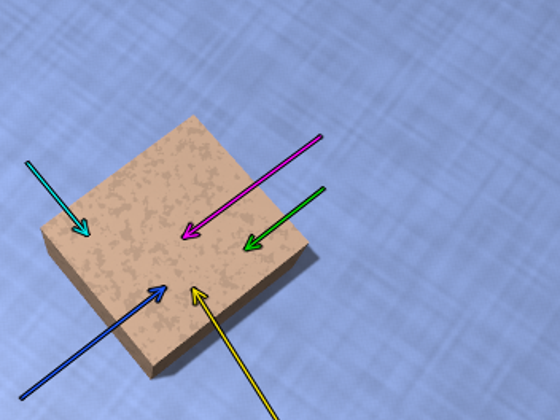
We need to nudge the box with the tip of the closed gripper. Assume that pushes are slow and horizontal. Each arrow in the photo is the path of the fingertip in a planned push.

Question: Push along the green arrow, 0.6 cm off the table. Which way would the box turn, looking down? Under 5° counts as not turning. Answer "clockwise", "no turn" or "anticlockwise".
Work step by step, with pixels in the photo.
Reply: The push goes from (323, 188) to (246, 249).
In the photo, it goes mostly left.
The center of mass is at (172, 248). Projected to the push's height, it's at (170, 255).
The push's line passes below the center of mass.
Pushing left, below the center of mass, turns it clockwise.
Answer: clockwise
